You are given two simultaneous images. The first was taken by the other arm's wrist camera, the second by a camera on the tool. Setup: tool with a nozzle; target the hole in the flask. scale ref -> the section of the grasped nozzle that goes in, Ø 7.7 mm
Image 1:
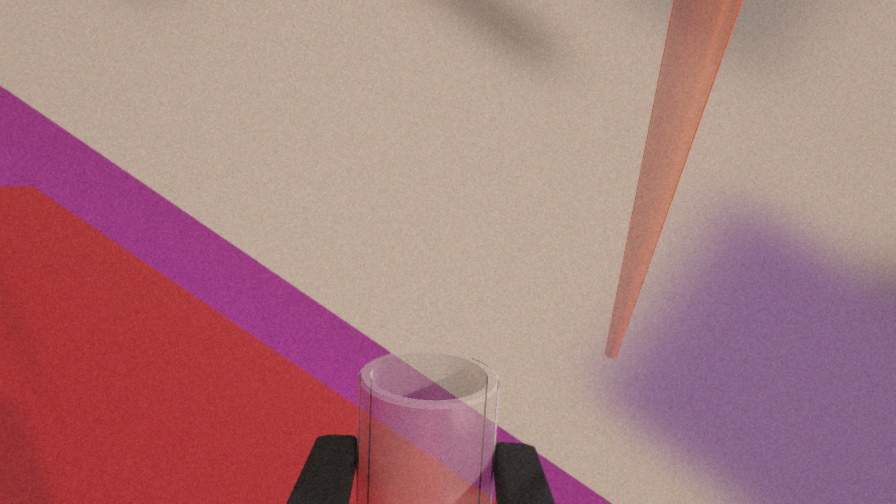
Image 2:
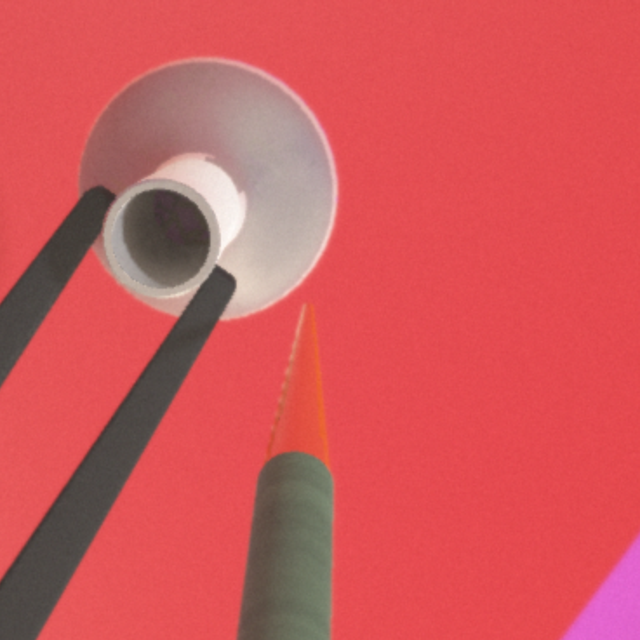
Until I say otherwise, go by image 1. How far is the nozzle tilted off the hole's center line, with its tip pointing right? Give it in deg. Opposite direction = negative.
-7
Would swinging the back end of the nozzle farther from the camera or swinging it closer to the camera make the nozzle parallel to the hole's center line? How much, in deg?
10° farther
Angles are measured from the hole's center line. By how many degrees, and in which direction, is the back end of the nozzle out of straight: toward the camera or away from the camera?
10°, toward the camera
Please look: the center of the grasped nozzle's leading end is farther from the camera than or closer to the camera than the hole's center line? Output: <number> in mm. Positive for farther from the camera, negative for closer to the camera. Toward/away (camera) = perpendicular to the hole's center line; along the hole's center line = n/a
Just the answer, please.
7.2
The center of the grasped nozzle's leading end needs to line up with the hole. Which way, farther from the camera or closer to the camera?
closer
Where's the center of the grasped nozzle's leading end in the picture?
(610, 355)
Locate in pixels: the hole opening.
(429, 374)
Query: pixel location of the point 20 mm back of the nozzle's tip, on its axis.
(650, 209)
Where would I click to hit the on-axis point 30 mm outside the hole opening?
(441, 125)
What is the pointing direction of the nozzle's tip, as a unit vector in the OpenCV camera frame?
[-0.14, 0.91, 0.39]
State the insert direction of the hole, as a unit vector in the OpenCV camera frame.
[-0.05, 0.97, 0.22]
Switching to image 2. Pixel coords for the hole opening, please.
(160, 239)
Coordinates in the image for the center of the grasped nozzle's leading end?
(308, 307)
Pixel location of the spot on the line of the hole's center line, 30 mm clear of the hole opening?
(133, 267)
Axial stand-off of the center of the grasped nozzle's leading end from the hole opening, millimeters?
2.0 mm
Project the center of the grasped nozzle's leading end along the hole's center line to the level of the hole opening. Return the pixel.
(308, 305)
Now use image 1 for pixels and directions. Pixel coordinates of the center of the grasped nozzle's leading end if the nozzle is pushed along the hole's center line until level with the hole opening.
(609, 369)
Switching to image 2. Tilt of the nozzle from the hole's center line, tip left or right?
right
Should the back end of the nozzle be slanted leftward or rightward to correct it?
It should be slanted rightward.
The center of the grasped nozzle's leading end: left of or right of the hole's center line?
right
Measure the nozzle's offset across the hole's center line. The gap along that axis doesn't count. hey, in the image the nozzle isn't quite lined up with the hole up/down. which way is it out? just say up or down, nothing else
down
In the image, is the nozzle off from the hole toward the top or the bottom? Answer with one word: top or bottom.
bottom
